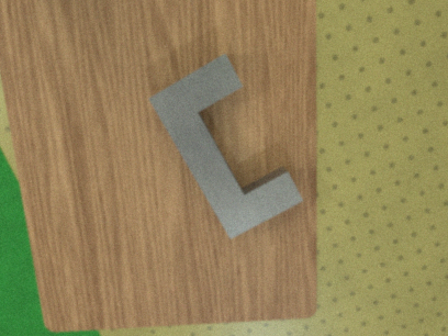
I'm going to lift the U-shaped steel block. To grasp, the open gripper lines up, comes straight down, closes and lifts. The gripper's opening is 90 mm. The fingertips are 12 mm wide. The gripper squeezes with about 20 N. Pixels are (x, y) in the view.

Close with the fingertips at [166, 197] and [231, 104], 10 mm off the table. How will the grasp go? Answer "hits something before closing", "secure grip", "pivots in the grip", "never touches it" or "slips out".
hits something before closing
